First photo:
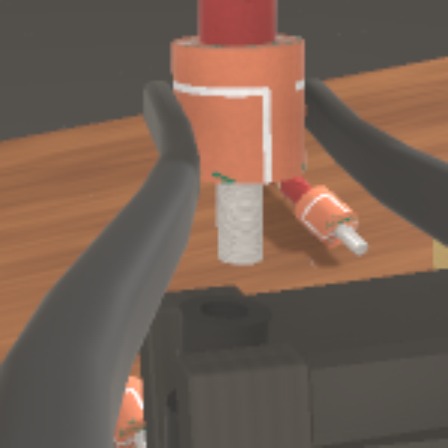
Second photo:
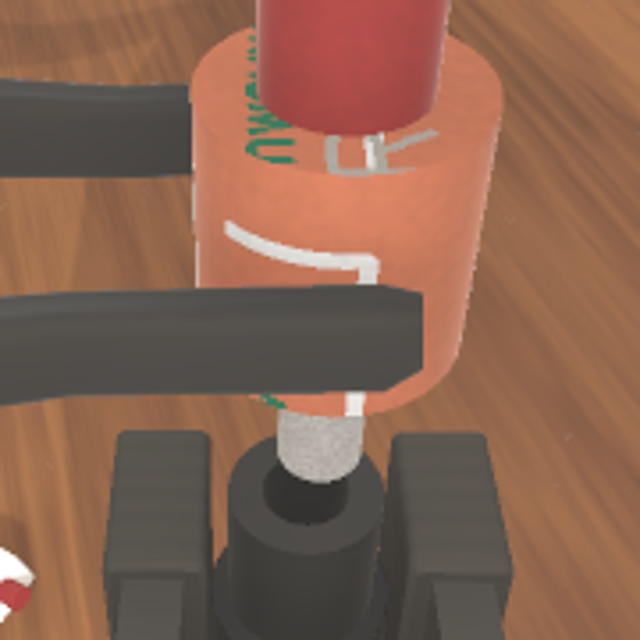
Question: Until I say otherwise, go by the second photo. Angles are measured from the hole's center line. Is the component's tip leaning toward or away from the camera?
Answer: It's leaning toward the camera.
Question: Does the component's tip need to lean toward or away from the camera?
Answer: It needs to lean away from the camera.
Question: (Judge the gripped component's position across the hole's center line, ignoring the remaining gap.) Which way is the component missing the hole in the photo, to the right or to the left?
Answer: It's missing it to the right.
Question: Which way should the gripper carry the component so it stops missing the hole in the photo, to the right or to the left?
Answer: It should carry it to the left.
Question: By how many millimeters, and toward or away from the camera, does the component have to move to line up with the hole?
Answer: 1.9 mm away from the camera.
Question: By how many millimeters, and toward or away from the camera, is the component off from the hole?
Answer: 1.9 mm toward the camera.
